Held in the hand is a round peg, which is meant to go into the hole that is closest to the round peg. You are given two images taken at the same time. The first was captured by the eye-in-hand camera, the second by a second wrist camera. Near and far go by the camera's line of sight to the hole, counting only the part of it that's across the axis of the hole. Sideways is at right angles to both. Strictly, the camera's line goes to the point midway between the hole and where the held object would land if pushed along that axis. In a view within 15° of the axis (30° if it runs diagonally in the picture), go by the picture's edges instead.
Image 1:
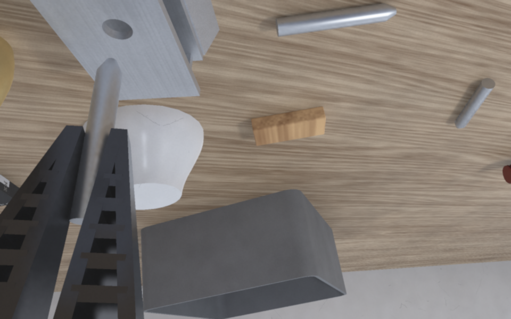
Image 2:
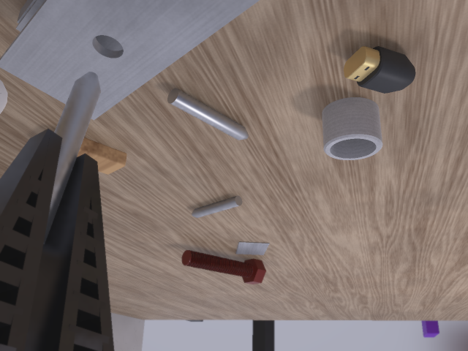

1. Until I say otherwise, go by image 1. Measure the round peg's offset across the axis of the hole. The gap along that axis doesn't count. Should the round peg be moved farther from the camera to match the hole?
No

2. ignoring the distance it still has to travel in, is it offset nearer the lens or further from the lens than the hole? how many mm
further from the lens, 2 mm

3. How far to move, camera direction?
2 mm toward the camera.
